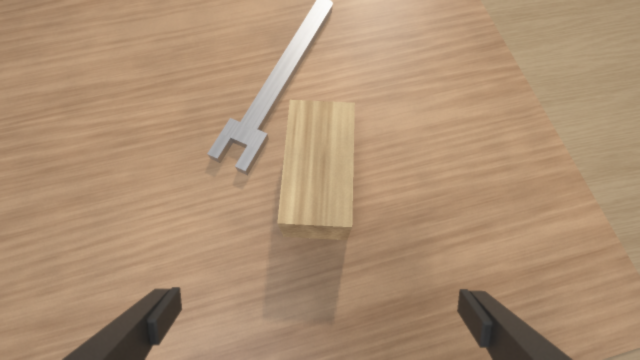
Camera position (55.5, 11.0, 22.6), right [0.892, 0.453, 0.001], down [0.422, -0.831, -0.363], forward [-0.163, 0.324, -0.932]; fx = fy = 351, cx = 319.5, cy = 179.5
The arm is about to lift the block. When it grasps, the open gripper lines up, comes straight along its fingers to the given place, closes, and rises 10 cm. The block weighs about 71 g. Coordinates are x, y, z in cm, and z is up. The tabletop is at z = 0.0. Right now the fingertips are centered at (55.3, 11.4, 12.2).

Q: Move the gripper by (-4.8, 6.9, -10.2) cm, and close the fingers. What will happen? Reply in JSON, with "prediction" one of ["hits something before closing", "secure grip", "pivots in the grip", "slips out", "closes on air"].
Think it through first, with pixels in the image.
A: Open fingertips: (241, 168) and (362, 169)
Their height above the table: 2.1 cm
Way in: clear.
The fingers overlap it by 2.1 cm from their tips.
Width at the pads: 4.1 cm
Once gripped, the pads press on it head-on.
Weight: about 71 g
Center of mass: (318, 170)
The pads can hold that.
Answer: {"prediction": "secure grip"}
